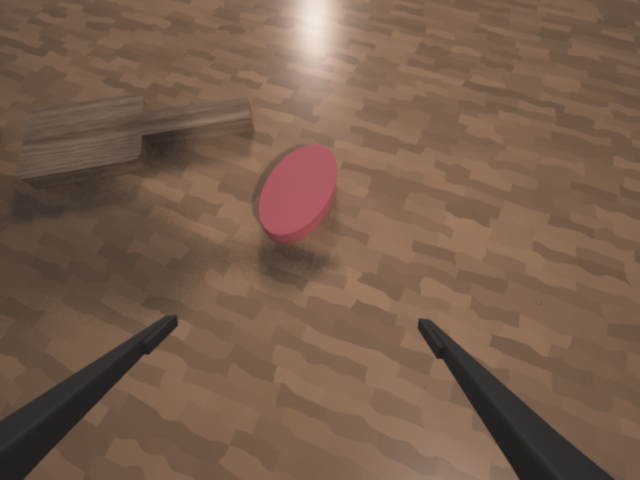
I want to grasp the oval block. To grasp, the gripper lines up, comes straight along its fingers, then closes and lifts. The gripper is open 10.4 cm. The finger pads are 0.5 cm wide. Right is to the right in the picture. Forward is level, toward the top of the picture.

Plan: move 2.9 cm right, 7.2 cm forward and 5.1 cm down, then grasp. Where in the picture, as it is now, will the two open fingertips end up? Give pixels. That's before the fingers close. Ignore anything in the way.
(273, 223) and (420, 225)

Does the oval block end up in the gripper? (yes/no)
no
